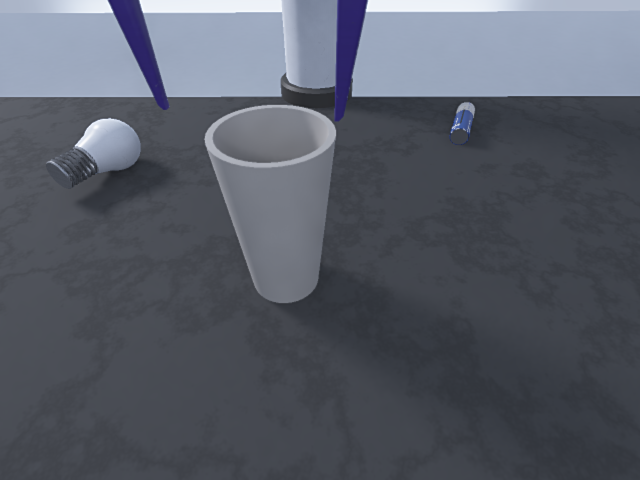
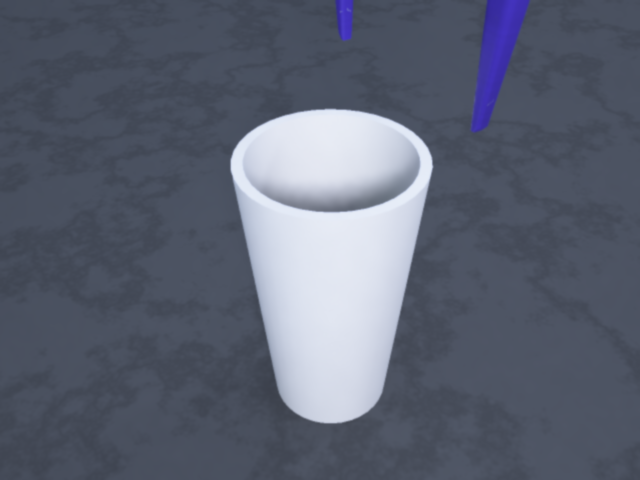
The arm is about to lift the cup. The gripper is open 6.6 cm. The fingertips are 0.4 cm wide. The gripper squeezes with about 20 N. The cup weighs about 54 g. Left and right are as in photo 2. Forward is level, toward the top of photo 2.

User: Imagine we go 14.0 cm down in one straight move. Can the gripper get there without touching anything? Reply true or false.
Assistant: false
